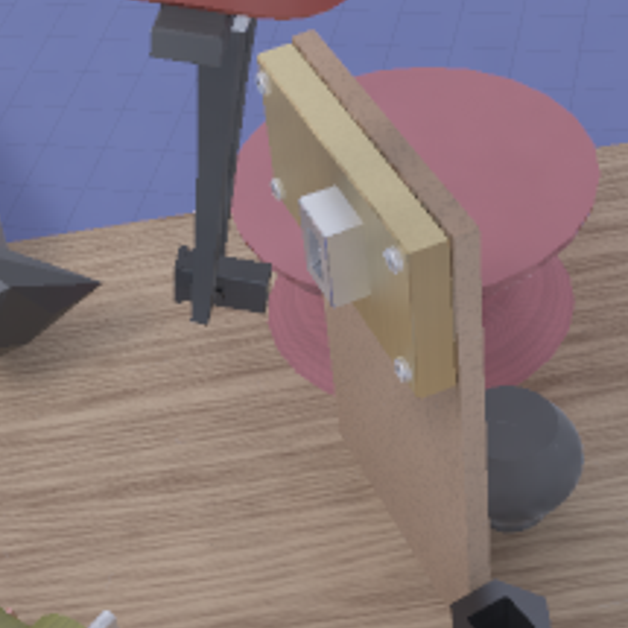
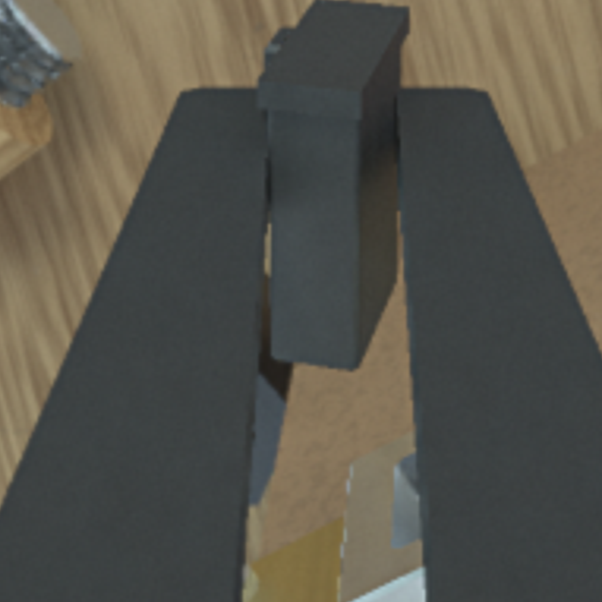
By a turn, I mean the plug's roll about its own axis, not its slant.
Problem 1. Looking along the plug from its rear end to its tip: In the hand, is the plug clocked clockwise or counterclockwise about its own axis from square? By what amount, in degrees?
Clockwise, 15°
